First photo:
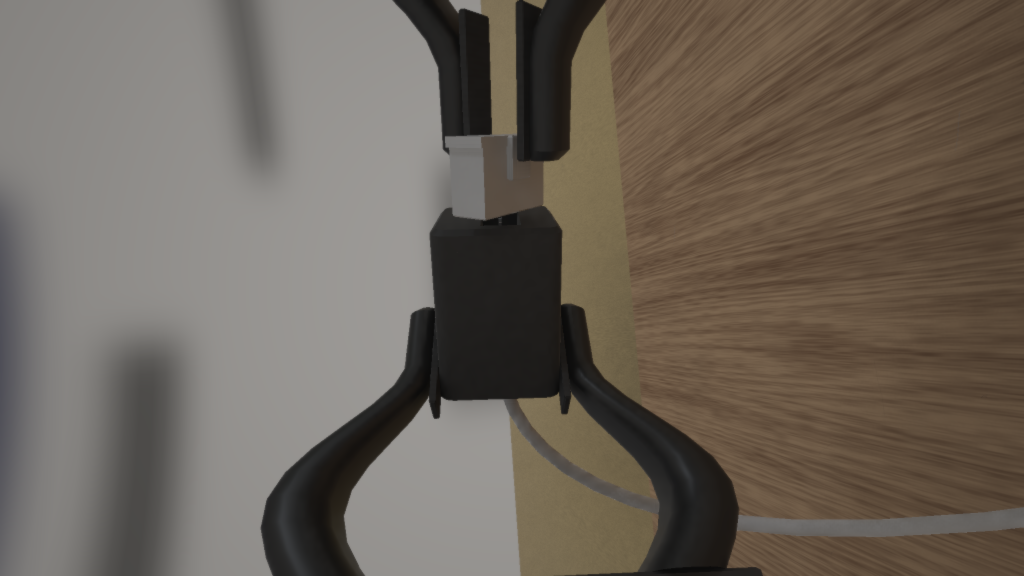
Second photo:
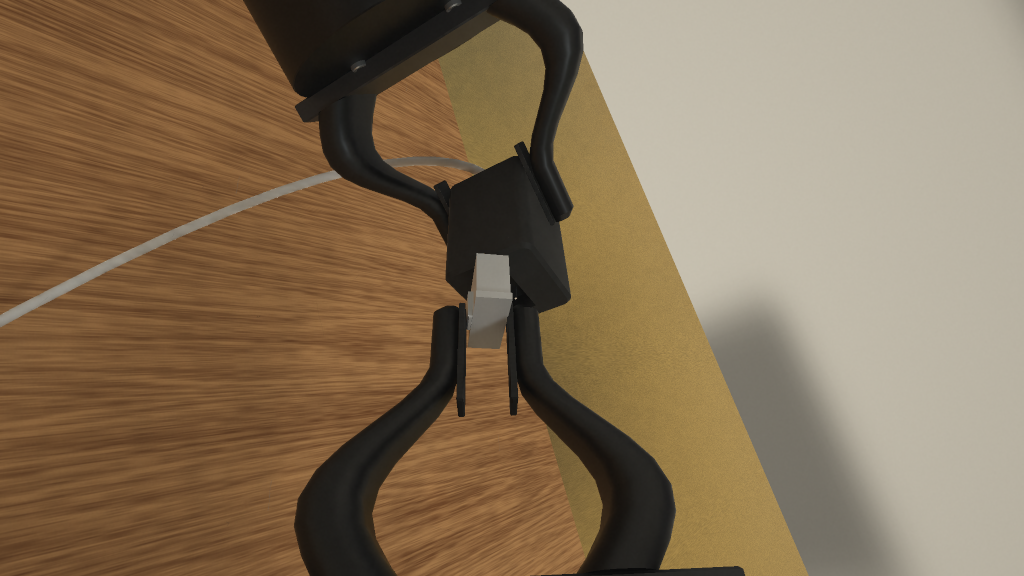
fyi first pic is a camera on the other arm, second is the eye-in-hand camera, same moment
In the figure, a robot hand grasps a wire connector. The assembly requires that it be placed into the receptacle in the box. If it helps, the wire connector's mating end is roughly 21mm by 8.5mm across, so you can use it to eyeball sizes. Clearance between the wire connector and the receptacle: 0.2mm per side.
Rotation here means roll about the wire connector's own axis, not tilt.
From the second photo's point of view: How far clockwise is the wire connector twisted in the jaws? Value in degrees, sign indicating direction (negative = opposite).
7
